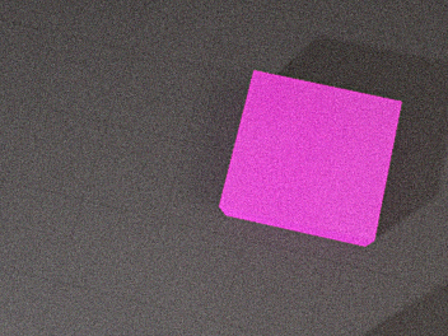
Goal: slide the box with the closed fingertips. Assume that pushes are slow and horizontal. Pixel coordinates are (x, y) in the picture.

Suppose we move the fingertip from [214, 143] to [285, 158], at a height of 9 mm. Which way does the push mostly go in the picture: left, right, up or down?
right

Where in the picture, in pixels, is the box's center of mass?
[310, 160]

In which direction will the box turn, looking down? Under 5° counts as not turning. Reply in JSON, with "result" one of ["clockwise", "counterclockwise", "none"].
{"result": "none"}
